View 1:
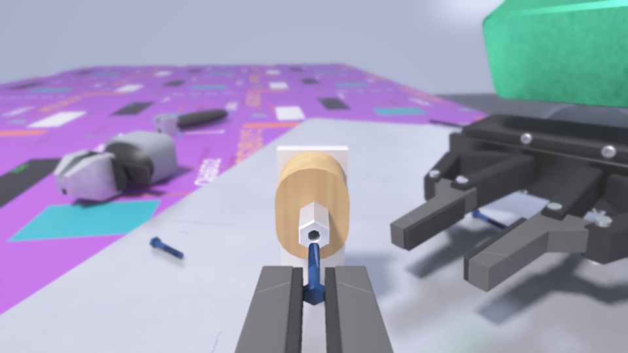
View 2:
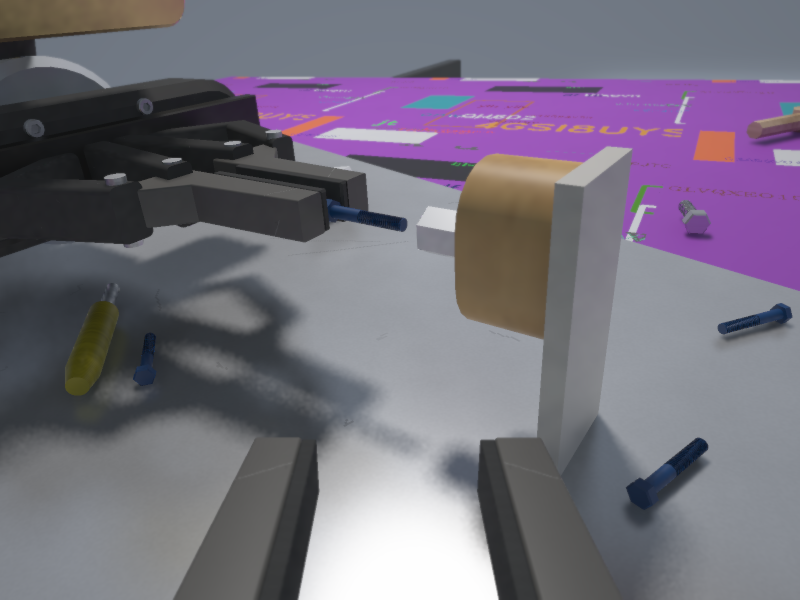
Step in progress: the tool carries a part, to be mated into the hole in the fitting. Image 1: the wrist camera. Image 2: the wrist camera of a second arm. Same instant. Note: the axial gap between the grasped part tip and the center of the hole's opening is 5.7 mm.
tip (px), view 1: (313, 246)
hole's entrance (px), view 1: (314, 236)
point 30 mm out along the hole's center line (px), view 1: (313, 307)
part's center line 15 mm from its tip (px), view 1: (313, 280)
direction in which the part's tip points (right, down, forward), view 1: [0.00, -0.35, 0.94]
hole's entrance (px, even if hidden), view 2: (427, 229)
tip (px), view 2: (403, 225)
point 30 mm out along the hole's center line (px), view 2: (315, 208)
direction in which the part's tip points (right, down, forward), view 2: [0.82, 0.23, -0.52]
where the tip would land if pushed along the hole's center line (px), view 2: (427, 229)
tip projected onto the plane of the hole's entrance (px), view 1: (314, 236)
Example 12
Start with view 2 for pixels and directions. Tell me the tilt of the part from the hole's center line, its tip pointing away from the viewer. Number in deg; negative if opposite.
0
